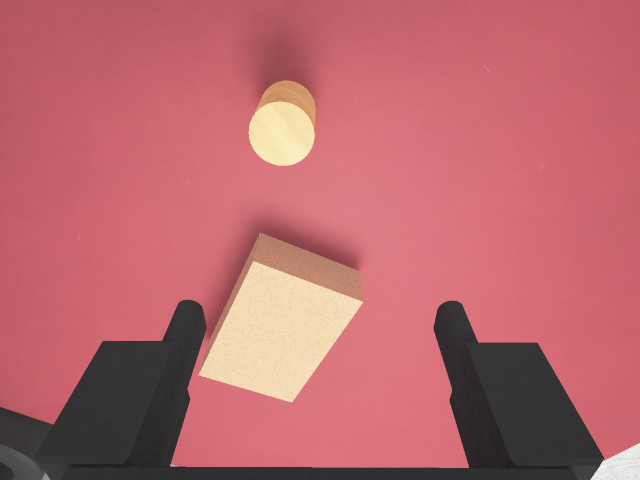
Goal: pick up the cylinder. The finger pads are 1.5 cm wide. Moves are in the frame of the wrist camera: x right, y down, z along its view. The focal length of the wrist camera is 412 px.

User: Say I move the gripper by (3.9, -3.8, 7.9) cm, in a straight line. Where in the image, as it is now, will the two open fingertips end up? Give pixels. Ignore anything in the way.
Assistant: (328, 208) and (469, 209)

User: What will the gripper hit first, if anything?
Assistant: Nothing

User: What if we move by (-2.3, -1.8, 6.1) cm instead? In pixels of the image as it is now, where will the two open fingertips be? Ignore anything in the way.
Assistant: (193, 251) and (347, 251)

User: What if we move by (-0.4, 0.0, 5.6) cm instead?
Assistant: (232, 291) and (389, 292)

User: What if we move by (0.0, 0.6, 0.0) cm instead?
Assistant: (205, 335) and (434, 335)

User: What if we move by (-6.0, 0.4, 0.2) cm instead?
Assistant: (14, 325) and (238, 326)

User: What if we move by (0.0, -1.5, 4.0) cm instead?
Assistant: (233, 259) and (406, 260)

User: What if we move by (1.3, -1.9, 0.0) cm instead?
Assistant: (249, 252) and (477, 253)

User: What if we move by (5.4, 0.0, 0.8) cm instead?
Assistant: (377, 310) and (591, 310)

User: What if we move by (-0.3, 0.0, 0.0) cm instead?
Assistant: (194, 314) and (423, 315)
